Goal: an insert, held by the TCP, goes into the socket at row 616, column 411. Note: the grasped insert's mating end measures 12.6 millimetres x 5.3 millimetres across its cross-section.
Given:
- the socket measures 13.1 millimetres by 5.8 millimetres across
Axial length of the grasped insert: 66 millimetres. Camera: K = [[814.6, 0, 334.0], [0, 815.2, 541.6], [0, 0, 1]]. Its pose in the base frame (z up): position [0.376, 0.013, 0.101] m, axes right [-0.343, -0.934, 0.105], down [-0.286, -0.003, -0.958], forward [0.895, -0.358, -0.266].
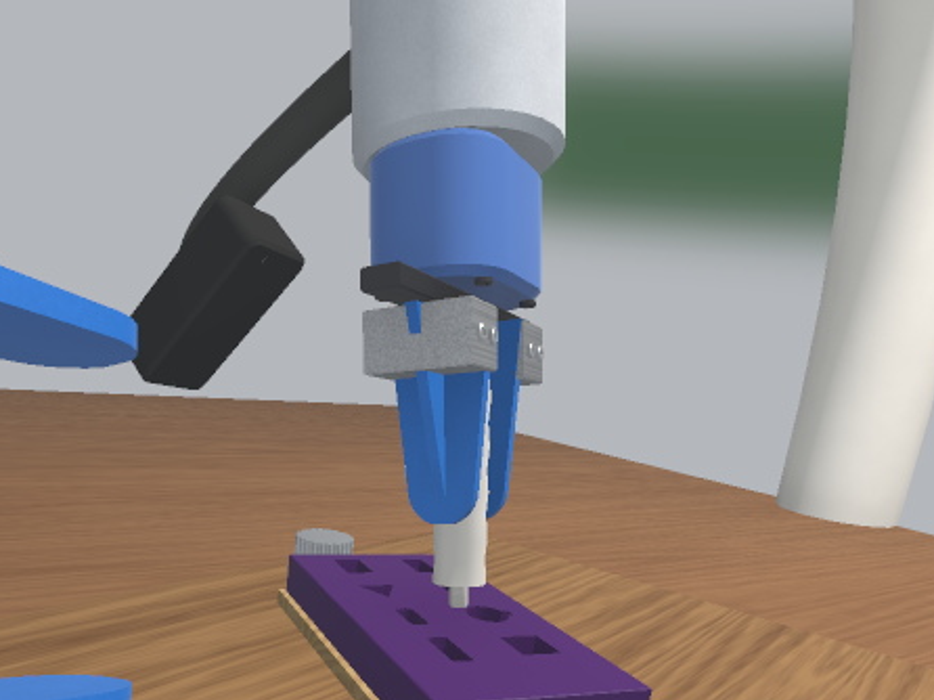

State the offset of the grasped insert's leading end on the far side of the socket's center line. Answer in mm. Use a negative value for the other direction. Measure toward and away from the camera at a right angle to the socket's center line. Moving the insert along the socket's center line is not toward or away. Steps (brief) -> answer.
Tip at (458, 601), socket at (411, 616)
Gap along the axis ≈ 4.3 mm
Pushed straight in, it lands at (456, 615)
Its miss has a component of 8.0 px away from the camera
Scale that way ≈ 1.14 px/mm
Offset = 8.0 / 1.14 = 7.0 mm
=> 7.0
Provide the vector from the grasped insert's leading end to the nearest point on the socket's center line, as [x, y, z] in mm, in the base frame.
[0.4, 14.8, 0.0]
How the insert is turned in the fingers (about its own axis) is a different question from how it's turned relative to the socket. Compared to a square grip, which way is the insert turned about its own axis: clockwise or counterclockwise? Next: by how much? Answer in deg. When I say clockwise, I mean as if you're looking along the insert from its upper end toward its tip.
Counterclockwise, 22°
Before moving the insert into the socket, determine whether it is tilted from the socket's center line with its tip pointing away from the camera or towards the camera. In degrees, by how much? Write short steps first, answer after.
If it were straight, the insert would be seen about 72° from end-on
It's seen about 74° from end-on
Its upper end leans 74 - 72 = 2° away from the camera, so its tip points towards the camera
=> Towards, 2°
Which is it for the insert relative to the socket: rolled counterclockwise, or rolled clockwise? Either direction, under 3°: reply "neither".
Clockwise
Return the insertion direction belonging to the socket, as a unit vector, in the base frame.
[0.00, 0.00, -1.00]
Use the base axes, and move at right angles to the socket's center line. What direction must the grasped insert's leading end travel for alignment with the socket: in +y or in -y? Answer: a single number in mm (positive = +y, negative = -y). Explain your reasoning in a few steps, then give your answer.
Move right ≈ -13.1 mm, along [-0.50, -0.87, 0.00]
Move away from the camera ≈ -7.0 mm, along [0.87, -0.50, 0.00]
y: -13.1 × -0.87 + -7.0 × -0.5 = 14.9 mm
=> 14.9
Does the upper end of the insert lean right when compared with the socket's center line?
No
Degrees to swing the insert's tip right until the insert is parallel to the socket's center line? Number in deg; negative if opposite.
-7
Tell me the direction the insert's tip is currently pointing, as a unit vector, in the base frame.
[-0.10, -0.09, -0.99]
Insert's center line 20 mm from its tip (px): (460, 536)
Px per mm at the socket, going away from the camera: 1.2
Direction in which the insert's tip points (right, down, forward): [0.01, 0.98, 0.21]
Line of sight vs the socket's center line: 70°
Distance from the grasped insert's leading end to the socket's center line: 14.8 mm
